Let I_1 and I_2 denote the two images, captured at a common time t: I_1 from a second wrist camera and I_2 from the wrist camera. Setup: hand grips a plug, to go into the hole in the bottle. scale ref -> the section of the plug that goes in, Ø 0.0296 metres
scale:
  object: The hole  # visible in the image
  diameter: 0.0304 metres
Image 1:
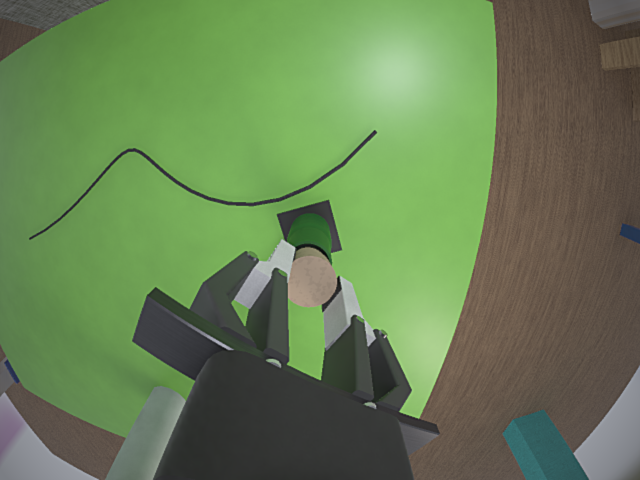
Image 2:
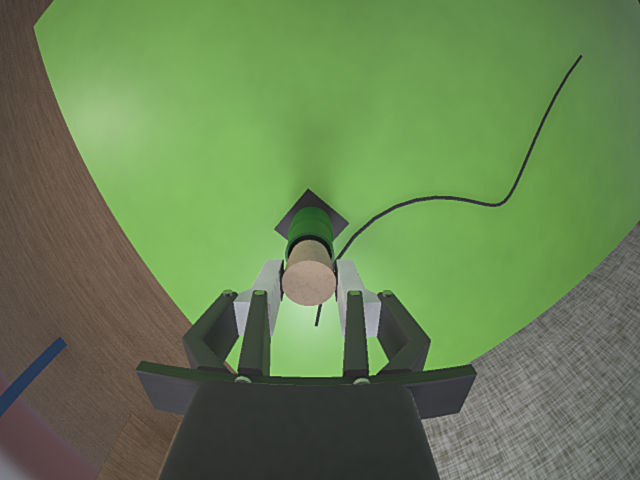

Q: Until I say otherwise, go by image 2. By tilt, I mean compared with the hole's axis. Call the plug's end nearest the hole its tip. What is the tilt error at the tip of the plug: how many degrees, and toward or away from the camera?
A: 7° toward the camera

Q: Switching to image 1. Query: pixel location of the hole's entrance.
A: x=307, y=264

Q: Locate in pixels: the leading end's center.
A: x=307, y=265

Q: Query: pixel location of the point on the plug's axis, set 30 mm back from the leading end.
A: x=309, y=280

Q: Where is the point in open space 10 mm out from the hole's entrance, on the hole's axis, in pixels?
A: x=307, y=270

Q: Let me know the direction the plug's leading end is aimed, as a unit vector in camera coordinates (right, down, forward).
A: [-0.06, -0.22, 0.97]

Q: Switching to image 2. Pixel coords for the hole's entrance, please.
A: x=309, y=255

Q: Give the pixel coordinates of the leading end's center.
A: x=309, y=256

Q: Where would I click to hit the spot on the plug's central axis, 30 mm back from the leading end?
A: x=309, y=281

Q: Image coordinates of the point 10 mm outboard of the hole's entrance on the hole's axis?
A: x=309, y=261

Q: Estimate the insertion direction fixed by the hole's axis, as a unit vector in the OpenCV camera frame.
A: [0.00, -0.32, 0.95]

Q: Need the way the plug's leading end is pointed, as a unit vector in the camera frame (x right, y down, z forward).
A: [-0.01, -0.43, 0.90]

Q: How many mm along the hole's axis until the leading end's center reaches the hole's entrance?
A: 1.6 mm

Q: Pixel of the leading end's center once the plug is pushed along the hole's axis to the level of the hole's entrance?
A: x=309, y=256

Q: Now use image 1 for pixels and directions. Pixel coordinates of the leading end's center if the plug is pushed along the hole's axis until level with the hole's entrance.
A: x=307, y=264

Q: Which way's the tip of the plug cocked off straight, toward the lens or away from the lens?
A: Away
